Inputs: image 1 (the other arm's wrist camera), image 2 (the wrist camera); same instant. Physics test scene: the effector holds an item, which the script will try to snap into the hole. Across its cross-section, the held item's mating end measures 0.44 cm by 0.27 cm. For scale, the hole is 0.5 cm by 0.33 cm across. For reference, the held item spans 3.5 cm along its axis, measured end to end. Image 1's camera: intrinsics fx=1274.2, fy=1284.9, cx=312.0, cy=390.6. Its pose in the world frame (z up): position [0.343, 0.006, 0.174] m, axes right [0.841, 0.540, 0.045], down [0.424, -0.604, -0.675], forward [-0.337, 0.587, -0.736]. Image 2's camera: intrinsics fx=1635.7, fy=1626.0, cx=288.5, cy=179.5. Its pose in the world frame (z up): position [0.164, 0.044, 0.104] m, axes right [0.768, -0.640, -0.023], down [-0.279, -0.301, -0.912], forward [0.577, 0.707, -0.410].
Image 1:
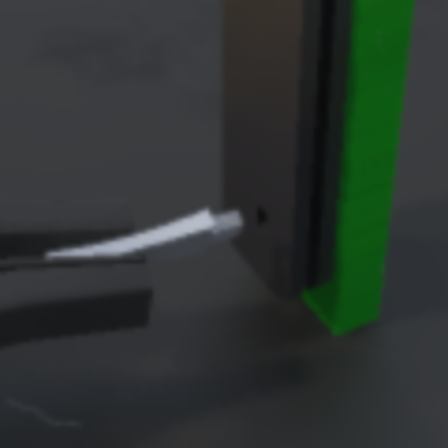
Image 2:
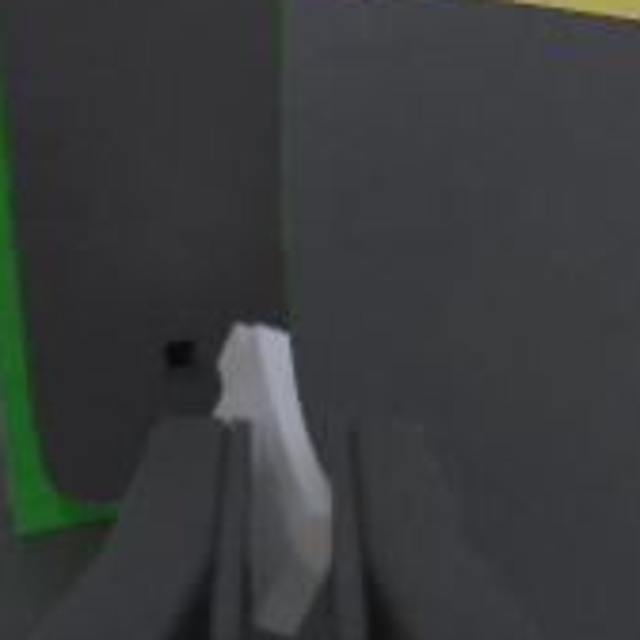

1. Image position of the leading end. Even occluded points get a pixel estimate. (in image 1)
(238, 222)
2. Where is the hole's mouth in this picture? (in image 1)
(261, 219)
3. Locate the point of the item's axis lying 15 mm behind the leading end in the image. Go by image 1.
(158, 245)
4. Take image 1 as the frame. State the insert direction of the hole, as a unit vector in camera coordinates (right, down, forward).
[0.84, -0.37, 0.39]
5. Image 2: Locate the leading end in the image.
(240, 345)
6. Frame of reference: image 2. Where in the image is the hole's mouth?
(182, 362)
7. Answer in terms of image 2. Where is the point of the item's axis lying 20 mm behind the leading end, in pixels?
(272, 465)
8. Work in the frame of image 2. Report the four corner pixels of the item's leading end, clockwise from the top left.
(235, 321), (262, 330), (244, 369), (217, 361)
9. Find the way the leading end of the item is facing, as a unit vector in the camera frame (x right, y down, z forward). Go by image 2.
[-0.16, -0.39, 0.91]
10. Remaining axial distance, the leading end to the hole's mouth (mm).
7.4 mm
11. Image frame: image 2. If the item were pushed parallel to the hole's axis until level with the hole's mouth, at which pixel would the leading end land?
(222, 308)
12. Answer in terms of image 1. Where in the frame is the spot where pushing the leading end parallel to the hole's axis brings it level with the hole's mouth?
(274, 209)
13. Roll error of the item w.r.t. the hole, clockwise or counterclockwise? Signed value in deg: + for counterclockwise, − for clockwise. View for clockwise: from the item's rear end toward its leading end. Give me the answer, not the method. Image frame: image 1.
-25
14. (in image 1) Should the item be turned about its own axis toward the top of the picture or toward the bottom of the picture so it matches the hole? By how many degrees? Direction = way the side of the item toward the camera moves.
25 degrees up
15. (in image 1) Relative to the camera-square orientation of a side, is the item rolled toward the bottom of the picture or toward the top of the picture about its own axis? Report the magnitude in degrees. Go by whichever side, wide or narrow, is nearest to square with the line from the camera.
Unclear from this view: somewhere between 84 degrees up and 15 degrees up. I'd look again from closer, or from another side.
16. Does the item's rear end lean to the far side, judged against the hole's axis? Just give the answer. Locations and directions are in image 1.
yes
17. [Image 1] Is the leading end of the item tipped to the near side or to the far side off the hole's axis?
near side
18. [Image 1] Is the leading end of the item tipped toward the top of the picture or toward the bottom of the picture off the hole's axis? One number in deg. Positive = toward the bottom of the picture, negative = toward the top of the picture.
4
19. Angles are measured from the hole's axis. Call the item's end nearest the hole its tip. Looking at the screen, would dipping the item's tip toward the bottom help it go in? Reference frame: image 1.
No
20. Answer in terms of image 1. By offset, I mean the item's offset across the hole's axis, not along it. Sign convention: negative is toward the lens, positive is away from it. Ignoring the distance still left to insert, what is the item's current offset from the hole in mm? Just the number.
-6.7
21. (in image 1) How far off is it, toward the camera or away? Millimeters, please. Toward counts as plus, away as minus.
+6.7 mm
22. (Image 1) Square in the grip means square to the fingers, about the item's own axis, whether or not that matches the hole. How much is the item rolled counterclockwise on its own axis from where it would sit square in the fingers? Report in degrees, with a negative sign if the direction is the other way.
-23
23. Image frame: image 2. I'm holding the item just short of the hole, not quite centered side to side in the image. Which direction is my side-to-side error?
Rightward.
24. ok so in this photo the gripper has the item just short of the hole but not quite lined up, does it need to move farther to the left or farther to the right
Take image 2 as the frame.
farther to the left
